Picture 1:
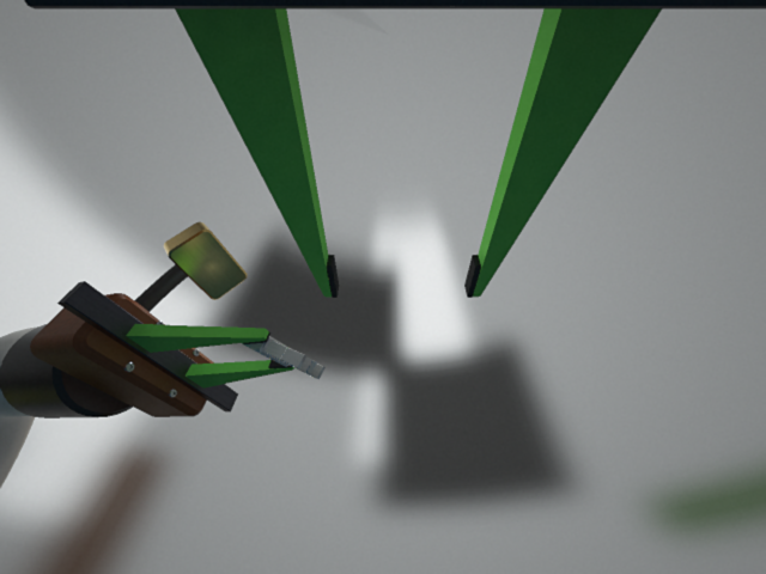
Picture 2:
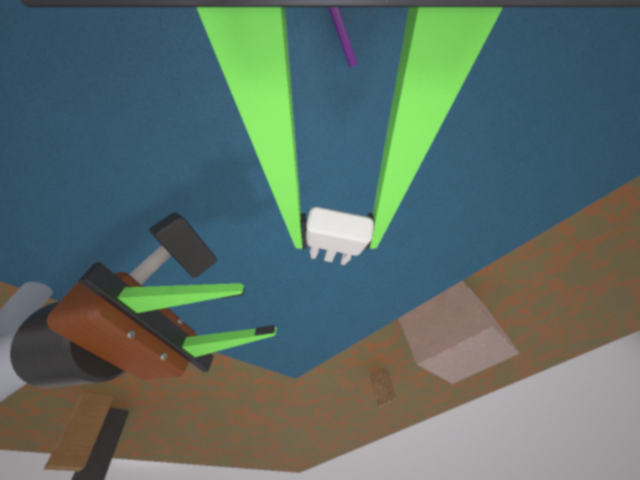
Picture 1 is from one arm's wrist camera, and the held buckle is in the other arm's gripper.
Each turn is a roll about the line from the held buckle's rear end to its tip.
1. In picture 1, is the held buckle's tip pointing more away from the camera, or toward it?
toward
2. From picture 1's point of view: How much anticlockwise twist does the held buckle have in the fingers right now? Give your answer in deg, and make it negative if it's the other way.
+11.0
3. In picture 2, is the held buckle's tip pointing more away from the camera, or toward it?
away
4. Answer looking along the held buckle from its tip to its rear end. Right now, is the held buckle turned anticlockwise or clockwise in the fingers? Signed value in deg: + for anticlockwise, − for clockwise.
+11.0
